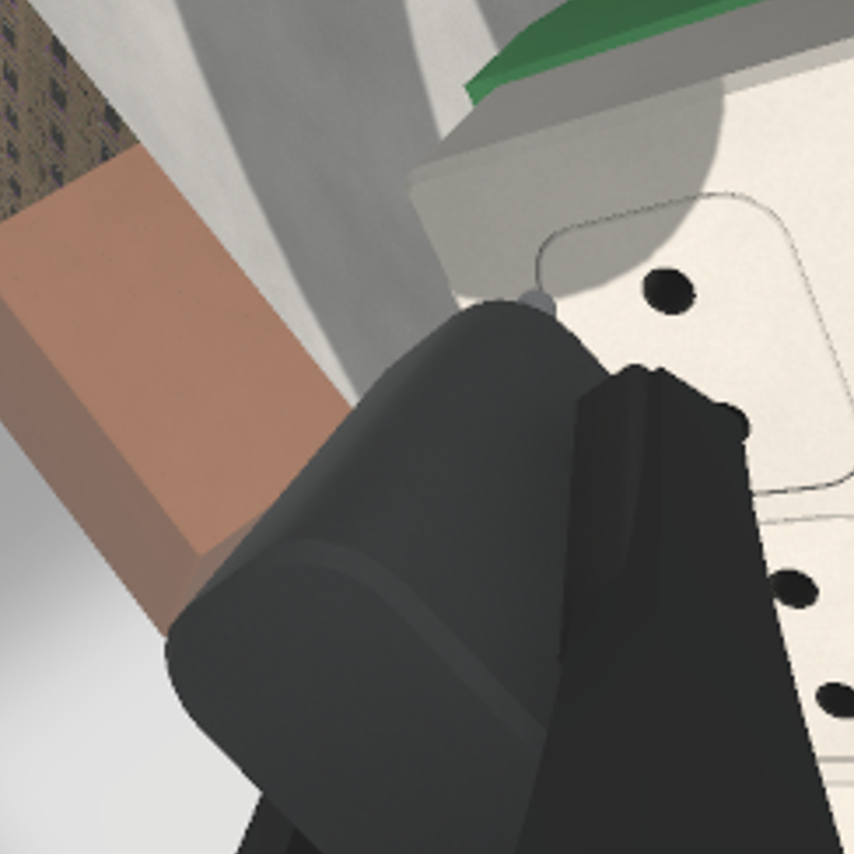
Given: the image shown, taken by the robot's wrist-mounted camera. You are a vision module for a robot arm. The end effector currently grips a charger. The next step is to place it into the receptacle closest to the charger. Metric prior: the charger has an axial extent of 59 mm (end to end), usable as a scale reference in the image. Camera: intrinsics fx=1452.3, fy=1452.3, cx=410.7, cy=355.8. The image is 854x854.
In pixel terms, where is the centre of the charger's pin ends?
(599, 372)
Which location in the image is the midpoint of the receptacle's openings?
(696, 359)
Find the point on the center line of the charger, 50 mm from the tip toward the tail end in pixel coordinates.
(418, 679)
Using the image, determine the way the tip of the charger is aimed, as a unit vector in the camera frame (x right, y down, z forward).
[0.38, -0.46, 0.80]
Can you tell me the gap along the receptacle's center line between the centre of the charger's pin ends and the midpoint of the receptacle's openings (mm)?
23.9 mm
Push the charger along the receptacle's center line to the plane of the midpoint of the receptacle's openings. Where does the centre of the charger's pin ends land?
(668, 265)
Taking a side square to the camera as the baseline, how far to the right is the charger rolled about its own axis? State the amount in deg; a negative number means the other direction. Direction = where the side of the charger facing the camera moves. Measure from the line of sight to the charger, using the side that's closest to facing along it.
21
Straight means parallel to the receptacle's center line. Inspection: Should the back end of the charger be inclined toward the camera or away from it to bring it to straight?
The back end should be inclined 5° away from the camera.
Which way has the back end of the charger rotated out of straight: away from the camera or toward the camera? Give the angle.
Toward the camera, 5°
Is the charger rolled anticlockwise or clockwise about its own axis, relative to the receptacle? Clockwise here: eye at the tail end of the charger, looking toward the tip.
Anticlockwise
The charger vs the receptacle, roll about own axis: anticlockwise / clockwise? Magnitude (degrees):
Anticlockwise, 21 degrees
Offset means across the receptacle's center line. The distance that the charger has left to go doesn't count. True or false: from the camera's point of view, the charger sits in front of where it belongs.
True
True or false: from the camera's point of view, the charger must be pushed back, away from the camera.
True
